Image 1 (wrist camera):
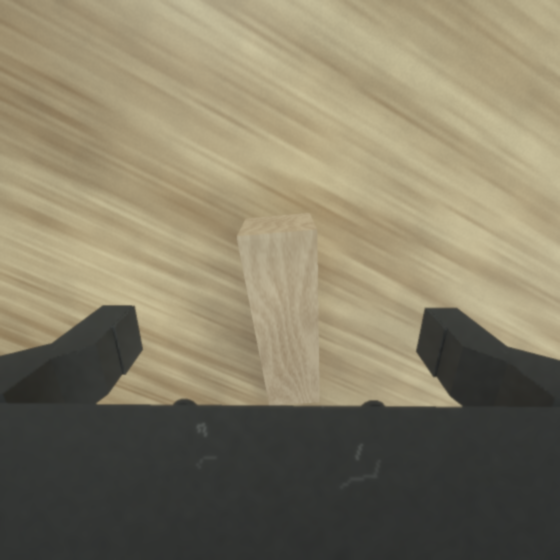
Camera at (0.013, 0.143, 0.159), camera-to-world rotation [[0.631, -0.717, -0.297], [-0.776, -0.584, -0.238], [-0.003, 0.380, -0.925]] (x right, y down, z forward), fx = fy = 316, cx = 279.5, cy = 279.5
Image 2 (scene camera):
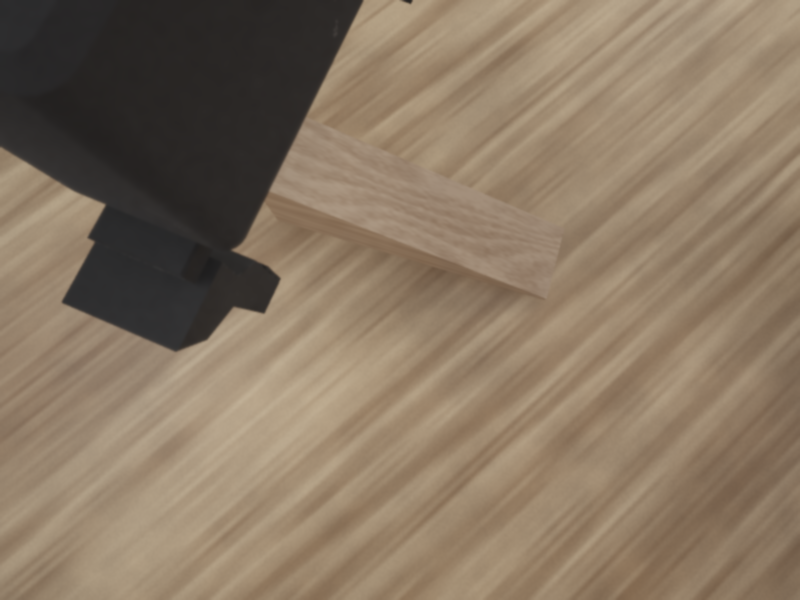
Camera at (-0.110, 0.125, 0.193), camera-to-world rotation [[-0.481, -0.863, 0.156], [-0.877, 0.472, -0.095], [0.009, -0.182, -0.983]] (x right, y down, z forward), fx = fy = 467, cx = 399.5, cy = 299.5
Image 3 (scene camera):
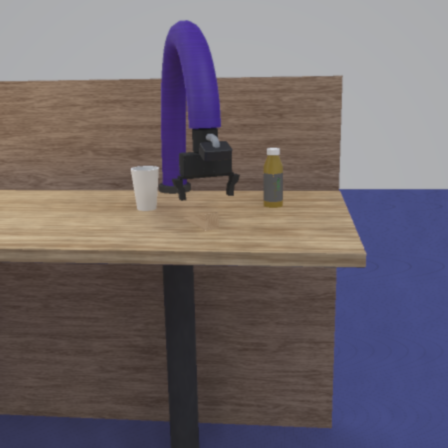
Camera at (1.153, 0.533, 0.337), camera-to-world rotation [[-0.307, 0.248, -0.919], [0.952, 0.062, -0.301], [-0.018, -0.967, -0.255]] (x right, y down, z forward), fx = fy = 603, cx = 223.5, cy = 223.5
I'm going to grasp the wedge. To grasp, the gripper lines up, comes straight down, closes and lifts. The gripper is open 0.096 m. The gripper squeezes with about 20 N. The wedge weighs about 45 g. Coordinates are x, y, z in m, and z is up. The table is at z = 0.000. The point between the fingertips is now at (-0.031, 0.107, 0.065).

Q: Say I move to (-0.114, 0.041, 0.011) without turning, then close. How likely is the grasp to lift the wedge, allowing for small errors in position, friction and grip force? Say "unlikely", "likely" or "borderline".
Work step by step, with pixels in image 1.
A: Open fingertips: (202, 428) and (354, 429)
Their height above the table: 0.011 m
Way in: clear.
Between the pads: nothing. They close 0.031 m to the side of it.
Answer: unlikely
